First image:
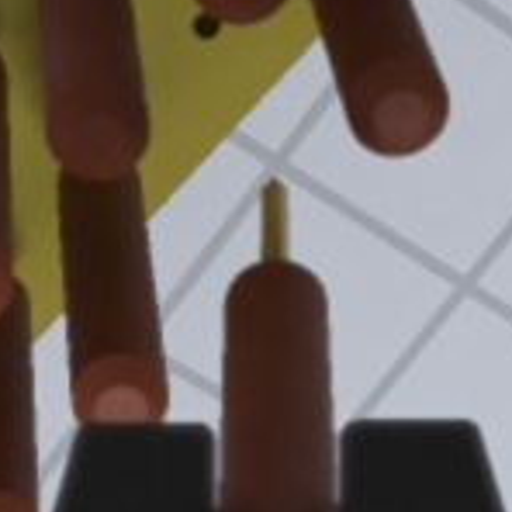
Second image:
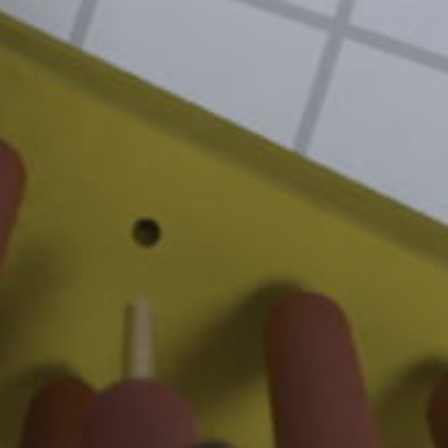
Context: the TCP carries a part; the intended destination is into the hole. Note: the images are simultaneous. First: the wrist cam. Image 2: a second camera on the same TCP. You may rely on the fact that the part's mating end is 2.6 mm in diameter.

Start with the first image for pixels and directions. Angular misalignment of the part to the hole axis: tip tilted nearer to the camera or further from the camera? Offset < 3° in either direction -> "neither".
neither

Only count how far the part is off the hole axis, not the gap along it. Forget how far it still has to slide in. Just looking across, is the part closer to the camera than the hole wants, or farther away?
farther away

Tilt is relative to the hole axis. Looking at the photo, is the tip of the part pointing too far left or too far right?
It's pointing too far right.

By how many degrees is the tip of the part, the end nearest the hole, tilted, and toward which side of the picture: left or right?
5° to the right

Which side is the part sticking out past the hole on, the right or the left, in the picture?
right
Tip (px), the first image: x=274, y=177
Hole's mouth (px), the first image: x=206, y=25
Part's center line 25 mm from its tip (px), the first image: x=276, y=298
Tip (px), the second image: x=139, y=296
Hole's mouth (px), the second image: x=146, y=232
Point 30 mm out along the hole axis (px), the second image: x=139, y=321
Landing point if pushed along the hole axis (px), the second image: x=147, y=195
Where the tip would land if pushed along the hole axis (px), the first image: x=240, y=36

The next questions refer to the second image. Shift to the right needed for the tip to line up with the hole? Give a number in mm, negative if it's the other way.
0
